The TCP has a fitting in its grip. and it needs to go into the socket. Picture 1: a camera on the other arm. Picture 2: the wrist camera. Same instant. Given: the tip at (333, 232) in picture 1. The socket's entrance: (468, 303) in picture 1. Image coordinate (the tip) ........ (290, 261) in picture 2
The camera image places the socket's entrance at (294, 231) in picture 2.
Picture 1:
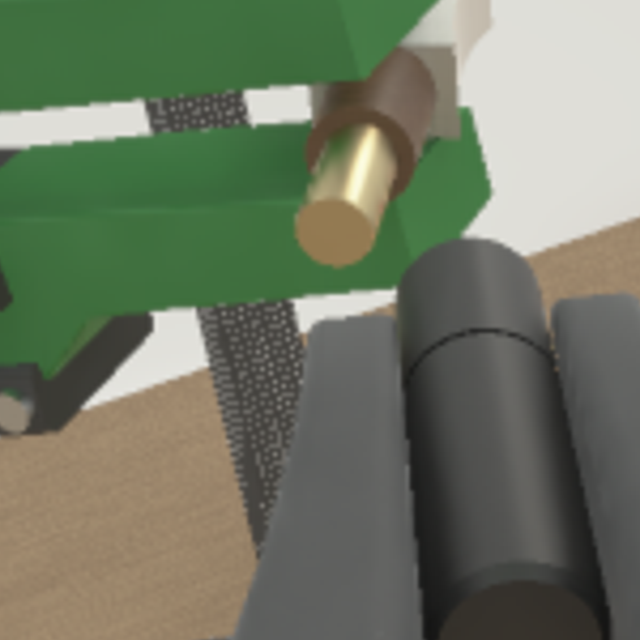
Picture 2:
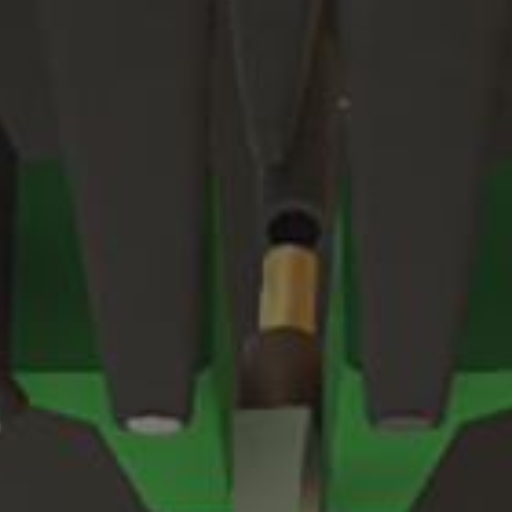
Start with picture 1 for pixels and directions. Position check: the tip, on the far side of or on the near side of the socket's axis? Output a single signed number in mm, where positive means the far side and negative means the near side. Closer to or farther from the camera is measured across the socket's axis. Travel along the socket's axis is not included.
1.6
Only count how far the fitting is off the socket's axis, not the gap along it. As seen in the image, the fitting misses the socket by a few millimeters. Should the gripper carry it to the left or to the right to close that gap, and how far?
To the right, 9.7 mm
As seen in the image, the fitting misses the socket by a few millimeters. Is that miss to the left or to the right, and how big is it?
To the left, 9.7 mm
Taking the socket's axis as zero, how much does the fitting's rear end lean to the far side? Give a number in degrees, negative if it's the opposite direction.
-3.7
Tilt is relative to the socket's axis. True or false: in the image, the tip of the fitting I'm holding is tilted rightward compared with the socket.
False
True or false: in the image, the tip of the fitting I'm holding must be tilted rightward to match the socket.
True
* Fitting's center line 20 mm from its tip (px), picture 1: (373, 119)
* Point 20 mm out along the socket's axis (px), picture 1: (450, 190)
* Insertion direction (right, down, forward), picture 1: [0.02, 0.51, -0.86]
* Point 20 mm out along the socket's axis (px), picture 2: (290, 334)
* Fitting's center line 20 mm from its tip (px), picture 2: (281, 400)
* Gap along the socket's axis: 17.6 mm
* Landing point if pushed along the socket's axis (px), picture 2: (294, 171)
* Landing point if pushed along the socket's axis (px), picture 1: (337, 335)
